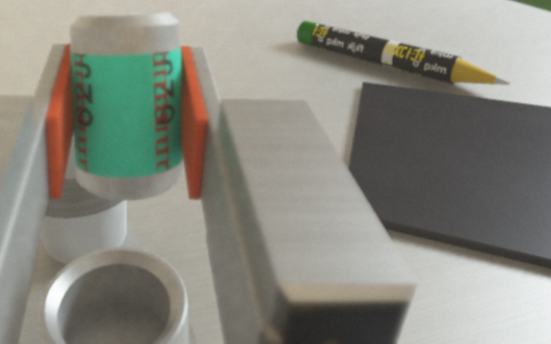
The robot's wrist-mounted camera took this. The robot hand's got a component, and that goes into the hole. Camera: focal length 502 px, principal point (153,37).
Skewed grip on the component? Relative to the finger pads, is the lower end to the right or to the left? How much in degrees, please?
right, 3 degrees
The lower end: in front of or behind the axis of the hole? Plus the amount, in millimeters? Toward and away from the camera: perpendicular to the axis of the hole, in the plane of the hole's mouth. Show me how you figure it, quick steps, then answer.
Lower end at (130,182), hole at (113,299)
Gap along the axis ≈ 20.5 mm
Pushed straight in, it lands at (135,261)
Its miss has a component of 35.1 px away from the viewer
Scale that way ≈ 3.75 px/mm
Offset = 35.1 / 3.75 = 9.4 mm
So: behind, 9.4 mm
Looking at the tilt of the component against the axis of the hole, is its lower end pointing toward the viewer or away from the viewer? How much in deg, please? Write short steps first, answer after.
If it were straight, the component would be seen about 54° from end-on
It's seen about 69° from end-on
Its upper end leans 69 - 54 = 15° away from the viewer, so its lower end points toward the viewer
So: toward, 15 degrees
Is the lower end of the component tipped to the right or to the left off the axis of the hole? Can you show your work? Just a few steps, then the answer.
Lower end at (130,182)
30 mm back along its center line: (125,37)
If it were straight, that would be at (120,47)
The difference has a component of 6.5 px to the right
At about 5.19 px/mm, that's 6.5 / 5.19 = 1.3 mm
Its upper end leans asin(1.3 / 30) = 2° that way, so its lower end points to the left
So: left
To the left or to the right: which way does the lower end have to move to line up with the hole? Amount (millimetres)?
left, 5.4 mm
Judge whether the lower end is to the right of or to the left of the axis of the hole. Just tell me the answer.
right
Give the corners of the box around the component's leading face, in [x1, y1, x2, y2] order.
[86, 167, 173, 200]
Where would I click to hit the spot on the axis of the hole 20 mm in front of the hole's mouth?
(105,218)
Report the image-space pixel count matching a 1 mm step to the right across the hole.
5.0
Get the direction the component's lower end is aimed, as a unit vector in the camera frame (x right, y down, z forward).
[0.03, 1.00, 0.09]
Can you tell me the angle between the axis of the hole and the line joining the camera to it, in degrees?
43 degrees
